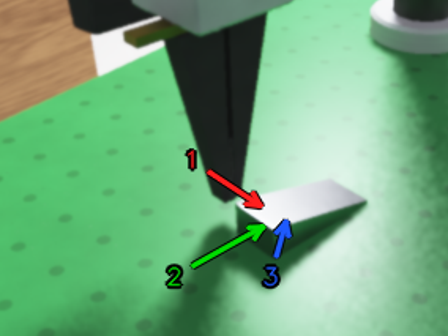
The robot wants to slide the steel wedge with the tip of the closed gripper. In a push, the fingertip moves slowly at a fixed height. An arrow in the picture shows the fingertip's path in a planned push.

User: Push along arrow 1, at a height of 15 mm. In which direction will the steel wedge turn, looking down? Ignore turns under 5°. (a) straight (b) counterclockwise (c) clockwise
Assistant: b
